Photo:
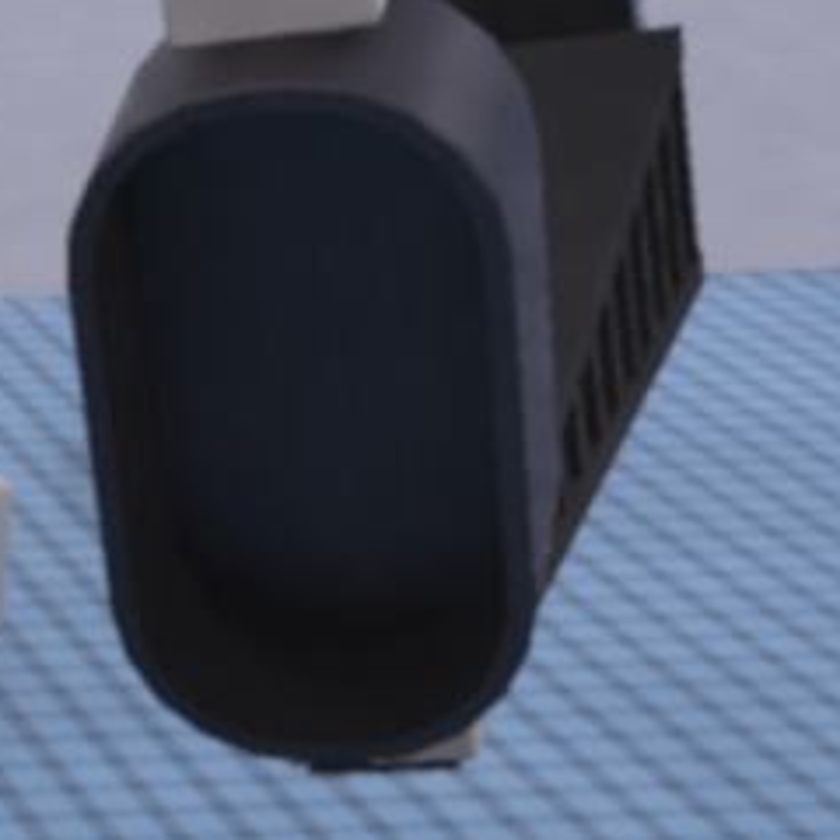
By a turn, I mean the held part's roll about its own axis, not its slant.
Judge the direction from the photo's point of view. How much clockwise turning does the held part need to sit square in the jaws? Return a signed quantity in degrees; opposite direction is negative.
-3
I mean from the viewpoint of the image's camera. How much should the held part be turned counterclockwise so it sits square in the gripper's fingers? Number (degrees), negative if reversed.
3
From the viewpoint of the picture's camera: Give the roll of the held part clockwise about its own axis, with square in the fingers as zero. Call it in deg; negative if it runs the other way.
3
